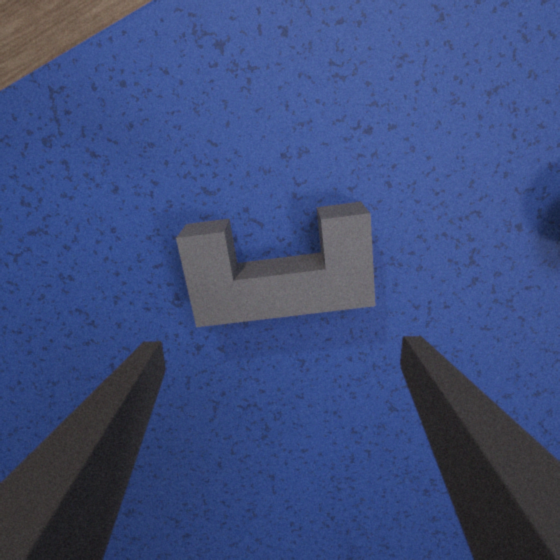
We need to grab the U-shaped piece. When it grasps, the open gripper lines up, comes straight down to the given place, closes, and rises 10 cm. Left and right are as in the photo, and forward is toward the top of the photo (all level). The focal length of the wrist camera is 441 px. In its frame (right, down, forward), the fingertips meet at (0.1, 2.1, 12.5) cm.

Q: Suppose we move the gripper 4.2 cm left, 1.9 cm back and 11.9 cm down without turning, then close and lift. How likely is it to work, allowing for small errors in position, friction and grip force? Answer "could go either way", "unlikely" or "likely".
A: unlikely
